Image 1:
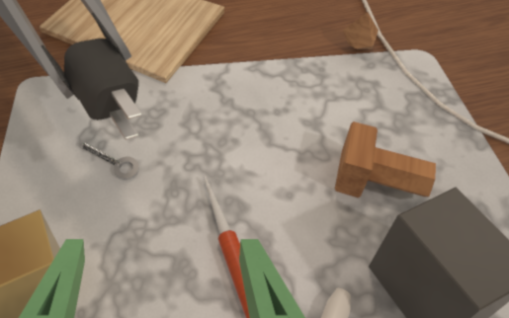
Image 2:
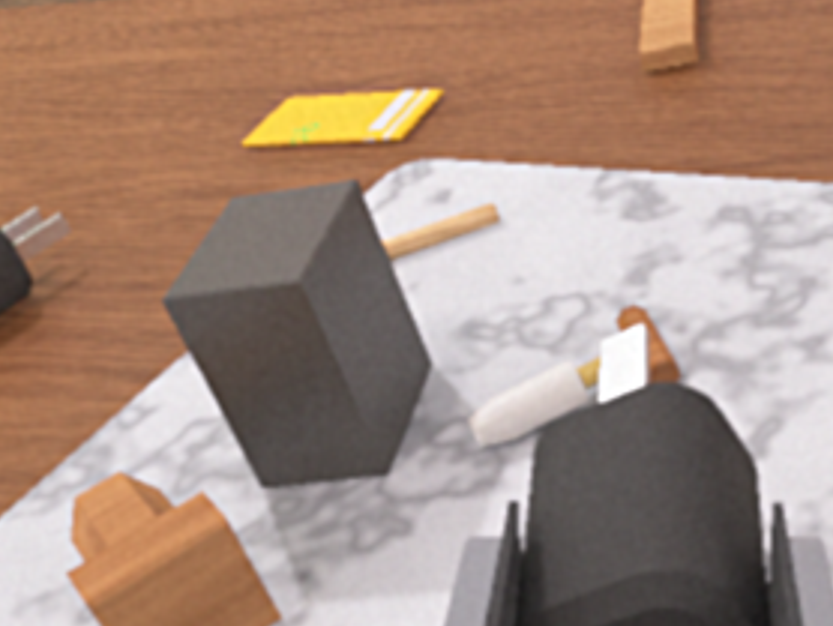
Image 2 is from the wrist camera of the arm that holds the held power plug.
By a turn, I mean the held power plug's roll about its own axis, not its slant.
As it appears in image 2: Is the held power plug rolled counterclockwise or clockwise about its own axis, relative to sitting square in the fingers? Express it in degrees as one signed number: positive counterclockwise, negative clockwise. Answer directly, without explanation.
29
